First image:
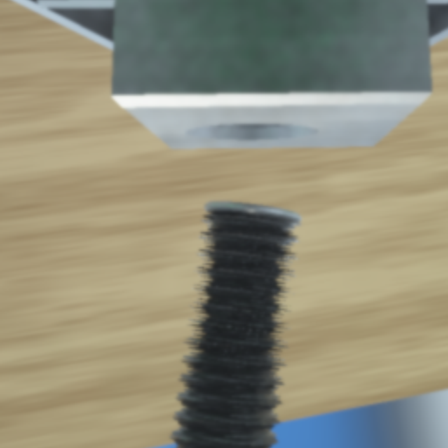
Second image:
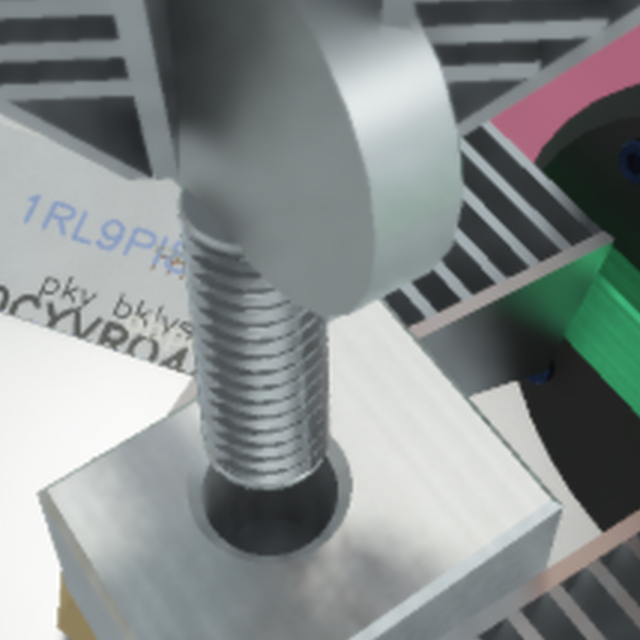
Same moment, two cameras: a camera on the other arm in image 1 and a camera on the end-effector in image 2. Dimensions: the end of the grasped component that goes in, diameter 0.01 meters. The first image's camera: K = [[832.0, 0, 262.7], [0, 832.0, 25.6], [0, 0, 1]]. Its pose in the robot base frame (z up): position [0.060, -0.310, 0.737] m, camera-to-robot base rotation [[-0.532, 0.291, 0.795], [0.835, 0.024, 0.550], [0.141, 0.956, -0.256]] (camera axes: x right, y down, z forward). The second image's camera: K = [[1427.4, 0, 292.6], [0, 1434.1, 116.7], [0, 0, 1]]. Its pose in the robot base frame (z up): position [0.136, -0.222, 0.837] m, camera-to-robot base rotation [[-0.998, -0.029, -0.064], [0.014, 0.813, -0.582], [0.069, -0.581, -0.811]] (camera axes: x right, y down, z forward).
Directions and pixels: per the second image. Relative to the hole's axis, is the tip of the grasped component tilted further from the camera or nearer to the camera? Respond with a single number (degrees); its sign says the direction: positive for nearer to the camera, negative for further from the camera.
9

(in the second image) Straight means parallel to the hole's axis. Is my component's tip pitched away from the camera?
No.
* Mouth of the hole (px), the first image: (251, 132)
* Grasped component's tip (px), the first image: (253, 208)
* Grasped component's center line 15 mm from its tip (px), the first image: (232, 373)
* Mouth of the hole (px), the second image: (269, 484)
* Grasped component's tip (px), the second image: (266, 439)
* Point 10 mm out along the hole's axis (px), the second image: (265, 421)
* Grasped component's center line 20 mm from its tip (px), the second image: (254, 255)
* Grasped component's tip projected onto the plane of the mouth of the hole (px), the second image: (269, 485)
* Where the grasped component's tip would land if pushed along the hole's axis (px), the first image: (252, 132)

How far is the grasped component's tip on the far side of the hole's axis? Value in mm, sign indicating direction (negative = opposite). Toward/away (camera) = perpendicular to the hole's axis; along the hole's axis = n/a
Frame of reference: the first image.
0
